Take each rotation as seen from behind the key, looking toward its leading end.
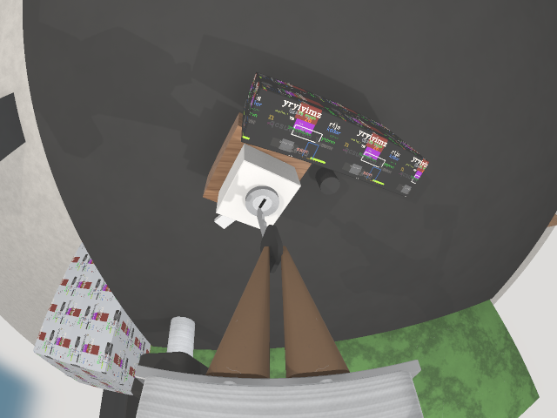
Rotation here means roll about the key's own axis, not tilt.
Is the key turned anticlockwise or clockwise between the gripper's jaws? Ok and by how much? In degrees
clockwise, 19°
